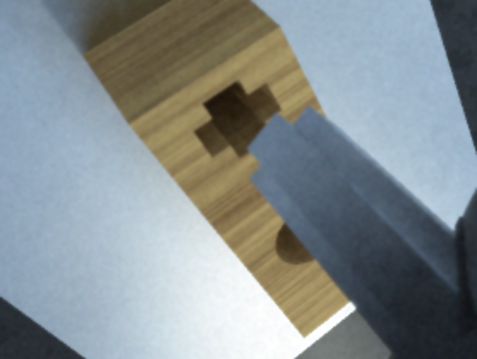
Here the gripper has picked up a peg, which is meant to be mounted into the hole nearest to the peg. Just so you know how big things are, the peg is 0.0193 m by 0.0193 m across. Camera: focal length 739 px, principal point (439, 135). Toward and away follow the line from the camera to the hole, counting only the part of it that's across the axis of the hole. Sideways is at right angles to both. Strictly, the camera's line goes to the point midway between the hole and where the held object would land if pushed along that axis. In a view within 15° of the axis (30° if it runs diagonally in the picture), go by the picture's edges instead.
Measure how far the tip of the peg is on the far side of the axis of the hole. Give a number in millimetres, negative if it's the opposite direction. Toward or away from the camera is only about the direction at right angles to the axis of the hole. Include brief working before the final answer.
Tip at (292, 149), hole at (239, 120)
Gap along the axis ≈ 23.7 mm
Pushed straight in, it lands at (244, 96)
Its miss has a component of 15.3 px nearer to the camera
Scale that way ≈ 3.42 px/mm
Offset = 15.3 / 3.42 = 4.5 mm
Answer: -4.5

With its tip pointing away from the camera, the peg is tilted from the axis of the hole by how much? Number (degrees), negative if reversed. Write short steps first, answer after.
If it were straight, the peg would be seen about 44° from end-on
It's seen about 38° from end-on
Its back end leans 44 - 38 = 6° nearer to the camera, so its tip points further from the camera
Answer: 6

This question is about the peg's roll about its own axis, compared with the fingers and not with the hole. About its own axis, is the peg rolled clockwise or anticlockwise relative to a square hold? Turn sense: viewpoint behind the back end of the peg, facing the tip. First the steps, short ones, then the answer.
Across its tip, its midline runs from (265, 182) to (319, 116)
Square in the fingers, that would run from (278, 186) to (306, 111)
So it's rolled about 22° clockwise
Answer: clockwise

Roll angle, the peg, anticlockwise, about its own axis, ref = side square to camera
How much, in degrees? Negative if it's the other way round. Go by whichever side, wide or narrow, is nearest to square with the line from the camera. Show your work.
Across its tip, its midline runs from (265, 182) to (319, 116)
Square to the camera, that would run from (260, 179) to (323, 120)
So it's rolled about 11° anticlockwise
Answer: 11

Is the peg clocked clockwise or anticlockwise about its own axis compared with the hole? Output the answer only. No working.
anticlockwise

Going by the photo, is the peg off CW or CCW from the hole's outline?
It's off 20° CCW.

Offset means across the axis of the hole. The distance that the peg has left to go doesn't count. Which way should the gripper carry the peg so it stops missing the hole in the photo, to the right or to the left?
It should carry it to the left.

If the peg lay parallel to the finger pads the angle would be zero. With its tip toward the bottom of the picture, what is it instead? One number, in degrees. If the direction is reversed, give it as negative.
4

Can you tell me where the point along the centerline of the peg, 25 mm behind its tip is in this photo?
(350, 210)

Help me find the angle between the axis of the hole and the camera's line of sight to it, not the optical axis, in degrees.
40

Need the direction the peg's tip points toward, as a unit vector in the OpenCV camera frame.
[-0.57, -0.44, 0.69]

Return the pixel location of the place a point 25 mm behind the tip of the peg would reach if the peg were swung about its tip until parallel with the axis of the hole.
(354, 218)

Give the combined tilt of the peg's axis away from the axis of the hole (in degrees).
6
